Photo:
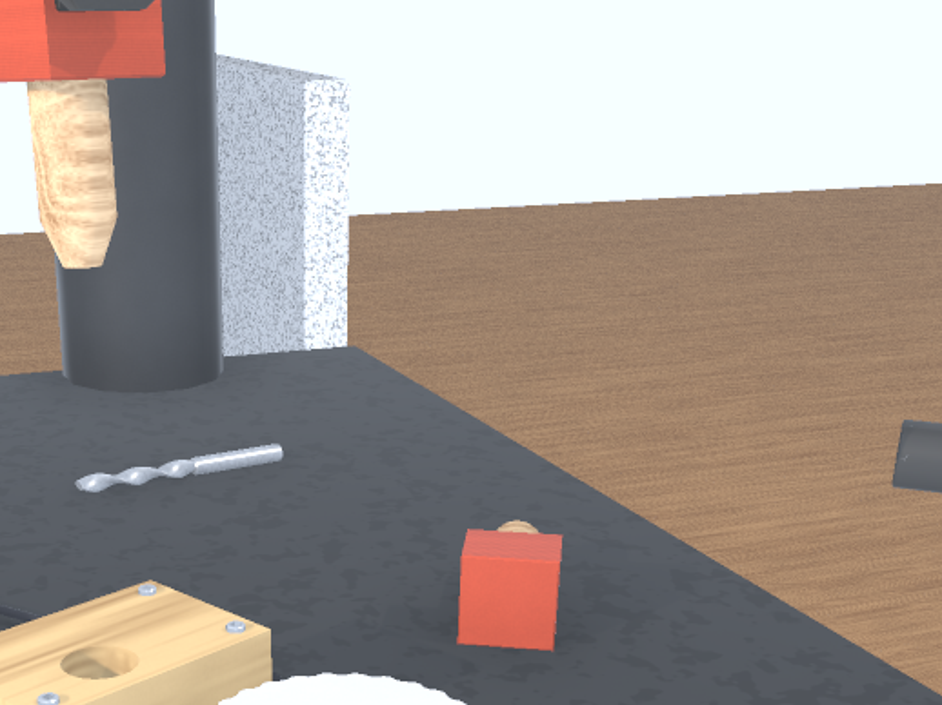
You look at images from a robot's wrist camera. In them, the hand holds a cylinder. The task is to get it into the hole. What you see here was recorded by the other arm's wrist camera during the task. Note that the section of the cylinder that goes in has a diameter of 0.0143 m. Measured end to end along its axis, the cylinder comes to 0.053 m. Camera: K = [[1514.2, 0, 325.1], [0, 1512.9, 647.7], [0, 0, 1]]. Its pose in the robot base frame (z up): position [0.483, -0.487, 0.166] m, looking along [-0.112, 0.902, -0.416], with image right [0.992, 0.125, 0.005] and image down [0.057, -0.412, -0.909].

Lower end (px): (82, 265)
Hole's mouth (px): (99, 662)
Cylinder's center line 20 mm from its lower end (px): (72, 153)
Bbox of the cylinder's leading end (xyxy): [63, 263, 102, 268]
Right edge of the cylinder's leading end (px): (102, 264)
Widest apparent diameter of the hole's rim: 79 px
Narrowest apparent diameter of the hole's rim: 33 px
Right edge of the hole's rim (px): (139, 659)
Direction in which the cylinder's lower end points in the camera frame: [0.03, 0.93, 0.36]
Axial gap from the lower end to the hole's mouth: 82.1 mm
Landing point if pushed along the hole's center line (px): (106, 661)
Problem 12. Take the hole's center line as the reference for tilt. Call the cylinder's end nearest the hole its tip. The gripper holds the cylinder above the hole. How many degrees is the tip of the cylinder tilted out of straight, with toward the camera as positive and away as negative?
+4°
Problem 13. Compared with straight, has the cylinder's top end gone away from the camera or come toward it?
Away
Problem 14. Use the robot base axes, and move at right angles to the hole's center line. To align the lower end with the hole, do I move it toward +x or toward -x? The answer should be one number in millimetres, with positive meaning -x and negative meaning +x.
1.4
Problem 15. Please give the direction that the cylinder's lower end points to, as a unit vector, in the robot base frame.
[0.04, -0.06, -1.00]
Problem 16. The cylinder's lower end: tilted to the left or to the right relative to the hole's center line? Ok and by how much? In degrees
1 degree right
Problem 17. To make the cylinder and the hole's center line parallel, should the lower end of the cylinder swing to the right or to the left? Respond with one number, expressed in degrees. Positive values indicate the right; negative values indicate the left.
-1
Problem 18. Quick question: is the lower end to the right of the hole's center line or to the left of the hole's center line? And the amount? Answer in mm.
1.4 mm right
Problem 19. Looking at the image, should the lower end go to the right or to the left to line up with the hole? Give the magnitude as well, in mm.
1.4 mm left
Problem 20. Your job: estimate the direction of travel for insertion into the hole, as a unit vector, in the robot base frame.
[0.00, 0.00, -1.00]
